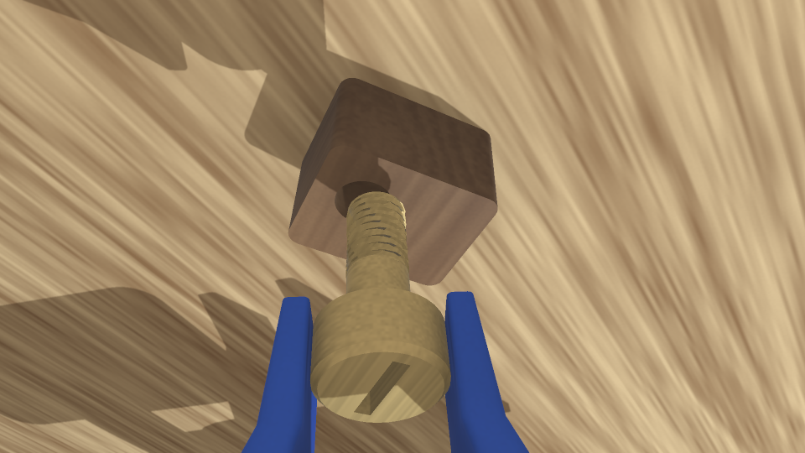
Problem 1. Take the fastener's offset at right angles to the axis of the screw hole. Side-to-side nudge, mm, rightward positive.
-3 mm

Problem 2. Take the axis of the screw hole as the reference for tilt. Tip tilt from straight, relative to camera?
2° away from the camera.

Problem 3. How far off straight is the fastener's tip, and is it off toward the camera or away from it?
2°, away from the camera

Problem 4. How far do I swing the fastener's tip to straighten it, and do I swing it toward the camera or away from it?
2°, toward the camera

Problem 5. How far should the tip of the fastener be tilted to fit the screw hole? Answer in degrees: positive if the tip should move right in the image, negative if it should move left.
+4°

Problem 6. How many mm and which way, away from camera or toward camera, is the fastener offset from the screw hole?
4 mm toward the camera.

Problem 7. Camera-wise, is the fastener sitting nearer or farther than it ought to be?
nearer
